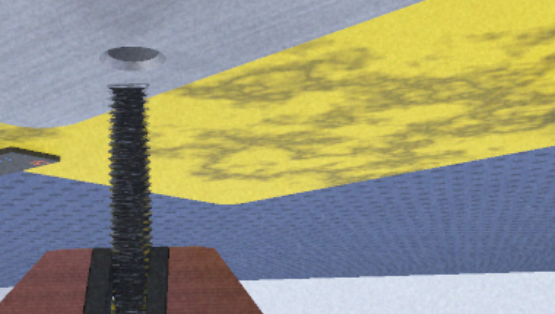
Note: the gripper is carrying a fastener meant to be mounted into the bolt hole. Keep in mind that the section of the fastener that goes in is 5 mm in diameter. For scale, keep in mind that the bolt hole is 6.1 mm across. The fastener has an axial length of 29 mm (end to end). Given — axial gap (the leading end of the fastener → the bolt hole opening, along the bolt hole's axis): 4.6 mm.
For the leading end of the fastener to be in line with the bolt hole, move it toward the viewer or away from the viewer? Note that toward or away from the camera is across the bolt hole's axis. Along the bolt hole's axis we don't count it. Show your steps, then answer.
Leading end at (128, 84), bolt hole at (132, 59)
Gap along the axis ≈ 4.6 mm
Pushed straight in, it lands at (128, 46)
Its miss has a component of 12.5 px toward the viewer
Scale that way ≈ 3.23 px/mm
Offset = 12.5 / 3.23 = 3.9 mm
Answer: Away

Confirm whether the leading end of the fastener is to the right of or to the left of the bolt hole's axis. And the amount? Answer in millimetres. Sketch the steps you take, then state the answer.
Leading end at (128, 84), bolt hole at (132, 59)
Gap along the axis ≈ 4.6 mm
Pushed straight in, it lands at (128, 46)
Its miss has a component of 4.4 px to the left
Scale that way ≈ 8.68 px/mm
Offset = 4.4 / 8.68 = 0.5 mm
Answer: Left, 0.5 mm

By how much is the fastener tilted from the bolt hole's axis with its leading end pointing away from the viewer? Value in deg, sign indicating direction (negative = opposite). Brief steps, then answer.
If it were straight, the fastener would be seen about 70° from end-on
It's seen about 91° from end-on
Its back end leans 91 - 70 = 21° away from the viewer, so its leading end points toward the viewer
Answer: -21

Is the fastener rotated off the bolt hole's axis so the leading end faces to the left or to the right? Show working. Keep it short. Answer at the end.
Leading end at (128, 84)
20 mm back along its center line: (131, 261)
If it were straight, that would be at (125, 263)
The difference has a component of 6.1 px to the right
At about 9.24 px/mm, that's 6.1 / 9.24 = 0.7 mm
Its back end leans asin(0.7 / 20) = 2° that way, so its leading end points to the left
Answer: Left

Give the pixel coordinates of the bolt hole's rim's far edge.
(132, 68)

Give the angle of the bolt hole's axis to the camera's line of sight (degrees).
68 degrees

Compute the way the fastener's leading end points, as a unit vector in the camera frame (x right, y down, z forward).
[-0.02, -1.00, -0.03]

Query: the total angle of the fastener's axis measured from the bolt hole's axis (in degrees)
22 degrees

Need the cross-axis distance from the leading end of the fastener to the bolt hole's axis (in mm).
3.9 mm
